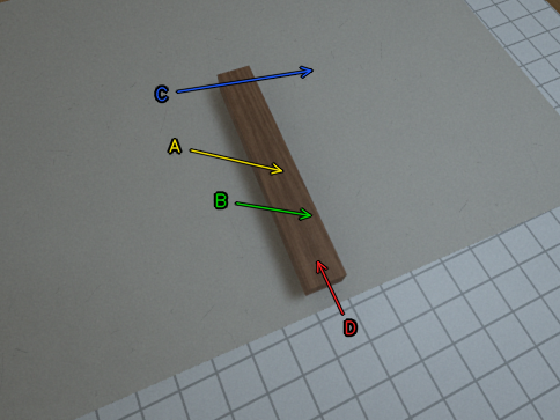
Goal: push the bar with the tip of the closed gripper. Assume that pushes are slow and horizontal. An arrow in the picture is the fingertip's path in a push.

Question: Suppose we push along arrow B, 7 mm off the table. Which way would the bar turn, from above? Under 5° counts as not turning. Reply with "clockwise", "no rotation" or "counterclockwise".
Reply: counterclockwise
